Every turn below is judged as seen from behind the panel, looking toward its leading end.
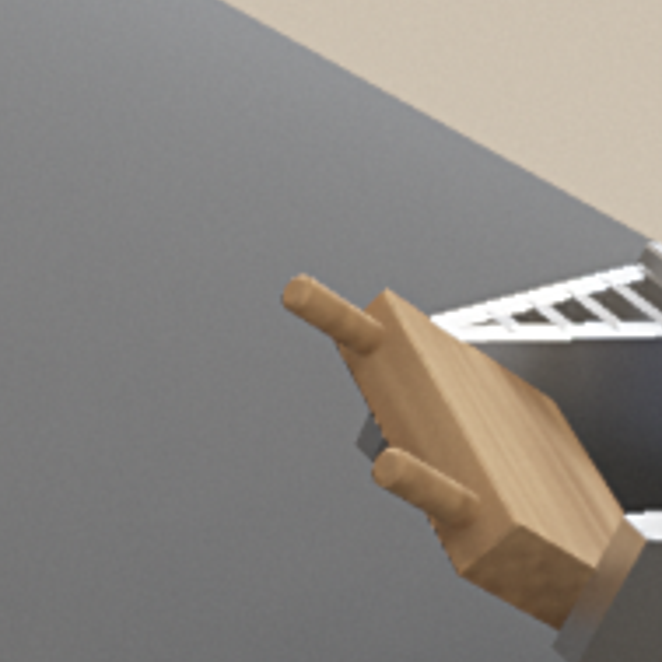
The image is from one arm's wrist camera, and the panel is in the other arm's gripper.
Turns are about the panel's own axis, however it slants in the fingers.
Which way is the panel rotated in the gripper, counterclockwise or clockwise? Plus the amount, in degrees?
13 deg counterclockwise
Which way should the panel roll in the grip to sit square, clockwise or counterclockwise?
Clockwise
